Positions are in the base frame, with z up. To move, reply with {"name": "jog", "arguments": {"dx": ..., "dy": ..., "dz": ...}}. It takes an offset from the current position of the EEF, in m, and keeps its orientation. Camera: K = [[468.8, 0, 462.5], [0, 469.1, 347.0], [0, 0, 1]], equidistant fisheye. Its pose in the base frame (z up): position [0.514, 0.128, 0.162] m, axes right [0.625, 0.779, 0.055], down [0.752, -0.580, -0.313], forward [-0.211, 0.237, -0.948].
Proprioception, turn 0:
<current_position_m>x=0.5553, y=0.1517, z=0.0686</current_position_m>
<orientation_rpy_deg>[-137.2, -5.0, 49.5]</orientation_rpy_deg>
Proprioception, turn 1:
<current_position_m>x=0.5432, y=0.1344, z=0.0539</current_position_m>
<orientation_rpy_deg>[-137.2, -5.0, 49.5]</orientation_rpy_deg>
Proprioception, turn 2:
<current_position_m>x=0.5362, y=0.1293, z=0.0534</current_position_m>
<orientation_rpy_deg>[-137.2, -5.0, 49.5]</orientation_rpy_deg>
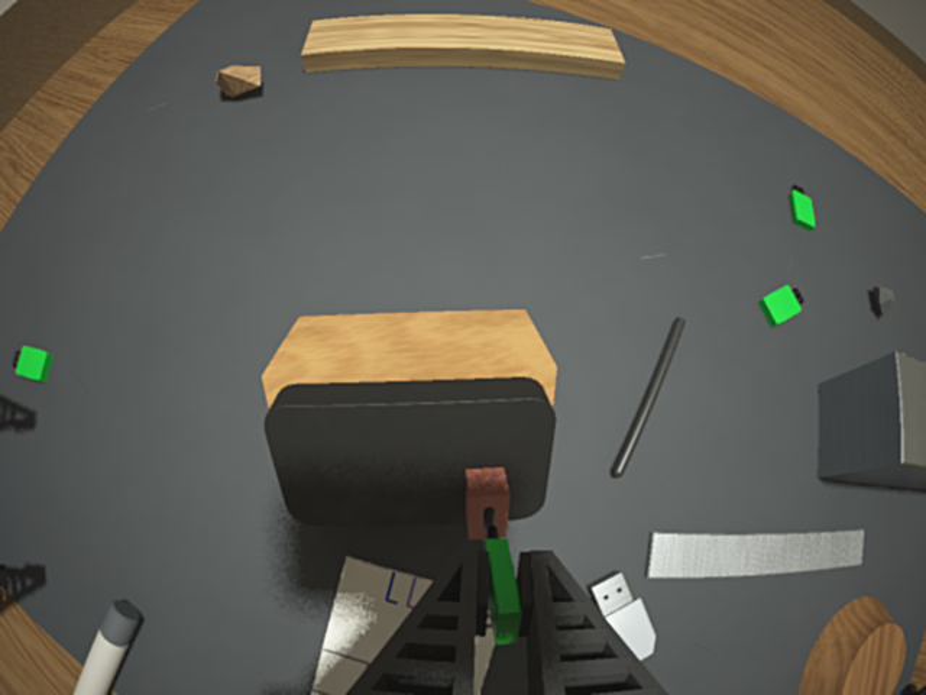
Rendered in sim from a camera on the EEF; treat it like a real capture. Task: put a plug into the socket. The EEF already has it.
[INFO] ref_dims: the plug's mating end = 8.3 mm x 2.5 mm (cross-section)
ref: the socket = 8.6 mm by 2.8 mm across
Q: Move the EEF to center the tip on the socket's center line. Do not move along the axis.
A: {"name": "jog", "arguments": {"dx": 0.0000, "dy": 0.0000, "dz": 0.0000}}

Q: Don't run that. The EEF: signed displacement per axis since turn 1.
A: x=-0.0070, y=-0.0051, z=-0.0005
